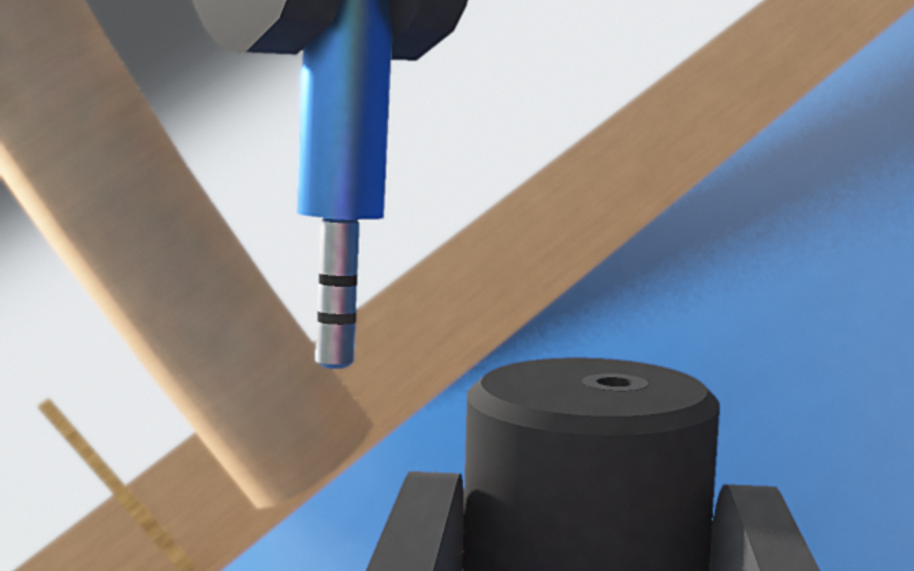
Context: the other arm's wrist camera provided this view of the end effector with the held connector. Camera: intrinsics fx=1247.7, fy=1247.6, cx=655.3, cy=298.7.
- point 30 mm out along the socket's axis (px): (629, 93)
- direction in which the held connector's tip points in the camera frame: [-0.07, 0.99, 0.13]
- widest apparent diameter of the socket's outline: 38 px
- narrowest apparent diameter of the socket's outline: 10 px
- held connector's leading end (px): (334, 366)
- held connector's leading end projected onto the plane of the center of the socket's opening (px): (334, 407)

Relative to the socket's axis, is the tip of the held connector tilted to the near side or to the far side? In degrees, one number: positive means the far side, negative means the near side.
-3.0

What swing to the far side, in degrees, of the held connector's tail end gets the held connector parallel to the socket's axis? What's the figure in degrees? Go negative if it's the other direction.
-3.0

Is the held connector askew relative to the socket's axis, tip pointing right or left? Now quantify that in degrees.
left, 1.5°

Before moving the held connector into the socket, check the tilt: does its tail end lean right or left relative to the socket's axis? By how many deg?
right, 1.5°
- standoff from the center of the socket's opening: 4.0 mm

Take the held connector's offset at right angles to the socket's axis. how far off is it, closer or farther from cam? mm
closer, 11.4 mm

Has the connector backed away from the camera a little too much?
No
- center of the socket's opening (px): (615, 382)
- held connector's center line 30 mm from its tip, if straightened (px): (337, 36)

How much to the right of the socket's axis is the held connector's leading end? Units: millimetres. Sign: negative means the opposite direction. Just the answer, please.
-27.4

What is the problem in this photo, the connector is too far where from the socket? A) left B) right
A
